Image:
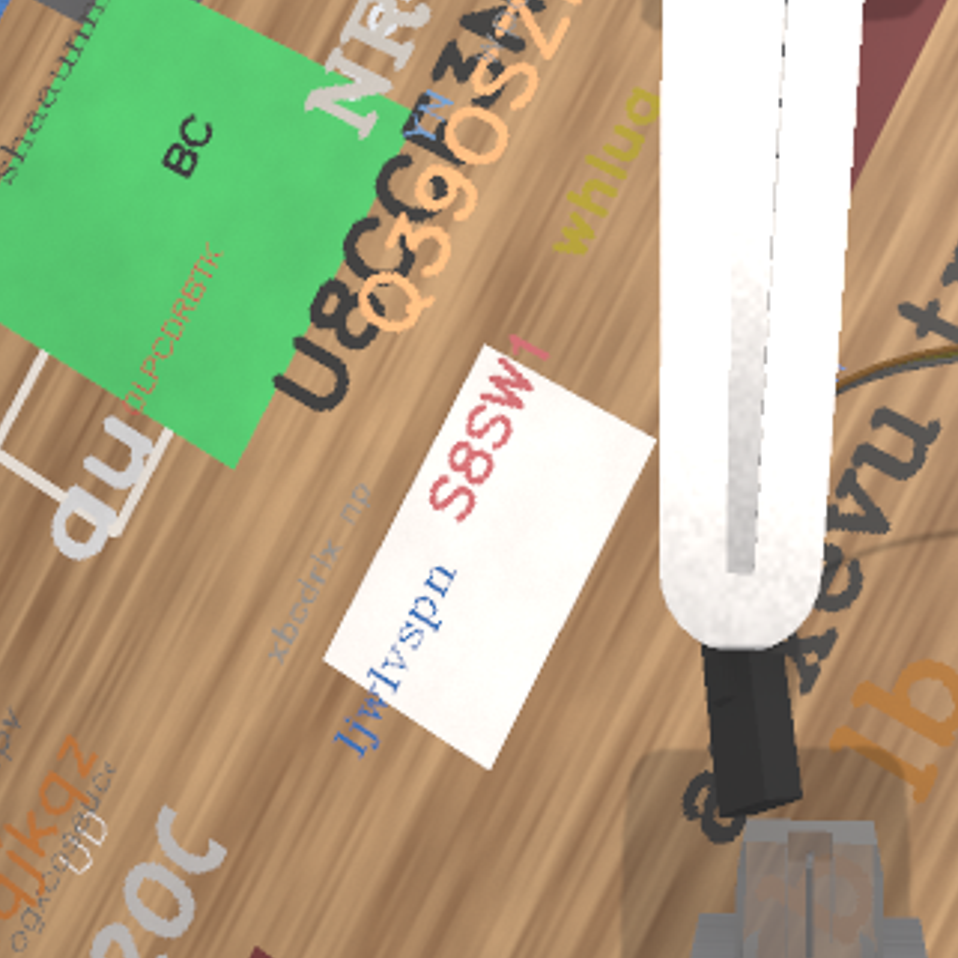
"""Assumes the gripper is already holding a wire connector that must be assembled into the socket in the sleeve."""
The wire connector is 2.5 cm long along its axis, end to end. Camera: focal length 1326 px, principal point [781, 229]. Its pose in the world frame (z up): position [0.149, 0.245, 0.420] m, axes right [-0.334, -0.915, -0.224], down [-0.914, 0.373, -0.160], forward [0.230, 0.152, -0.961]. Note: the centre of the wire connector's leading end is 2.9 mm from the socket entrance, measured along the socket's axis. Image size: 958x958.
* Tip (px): [760, 809]
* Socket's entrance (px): [809, 845]
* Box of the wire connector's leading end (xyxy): [718, 799, 803, 819]
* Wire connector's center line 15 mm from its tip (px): [743, 667]
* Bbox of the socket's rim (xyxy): [786, 831, 833, 861]
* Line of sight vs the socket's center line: 75.4°
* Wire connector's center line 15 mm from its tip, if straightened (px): [762, 665]
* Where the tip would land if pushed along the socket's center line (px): [759, 838]
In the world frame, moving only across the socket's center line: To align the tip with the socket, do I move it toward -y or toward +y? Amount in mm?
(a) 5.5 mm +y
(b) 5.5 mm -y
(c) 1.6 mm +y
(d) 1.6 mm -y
b
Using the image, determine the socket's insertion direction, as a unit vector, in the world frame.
[-0.94, 0.35, 0.02]
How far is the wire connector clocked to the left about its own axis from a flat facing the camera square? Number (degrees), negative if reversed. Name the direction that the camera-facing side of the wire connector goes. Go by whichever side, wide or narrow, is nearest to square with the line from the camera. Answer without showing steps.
-29.4
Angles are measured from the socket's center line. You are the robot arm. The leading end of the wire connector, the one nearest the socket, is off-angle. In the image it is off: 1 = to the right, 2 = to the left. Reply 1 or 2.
1
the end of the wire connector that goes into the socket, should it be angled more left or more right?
left
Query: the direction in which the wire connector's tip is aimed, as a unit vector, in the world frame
[-0.95, 0.13, 0.29]
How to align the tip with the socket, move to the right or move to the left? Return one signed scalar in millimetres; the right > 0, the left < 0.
5.4
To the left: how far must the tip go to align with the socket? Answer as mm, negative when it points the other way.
-5.4
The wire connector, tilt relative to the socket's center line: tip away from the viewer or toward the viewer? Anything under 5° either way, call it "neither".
Toward
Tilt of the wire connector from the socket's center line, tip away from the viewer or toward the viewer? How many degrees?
Toward, 18.6°
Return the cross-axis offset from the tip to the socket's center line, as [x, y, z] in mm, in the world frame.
[-2.0, -5.5, 1.4]
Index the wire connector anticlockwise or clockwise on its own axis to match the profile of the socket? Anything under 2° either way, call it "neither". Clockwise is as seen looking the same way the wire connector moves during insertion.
Clockwise
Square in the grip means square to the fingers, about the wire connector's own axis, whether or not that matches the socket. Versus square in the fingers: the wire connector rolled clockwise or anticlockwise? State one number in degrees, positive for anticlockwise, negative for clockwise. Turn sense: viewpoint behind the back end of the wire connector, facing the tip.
33.4
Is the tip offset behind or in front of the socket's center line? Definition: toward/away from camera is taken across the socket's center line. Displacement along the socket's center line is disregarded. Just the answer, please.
Behind
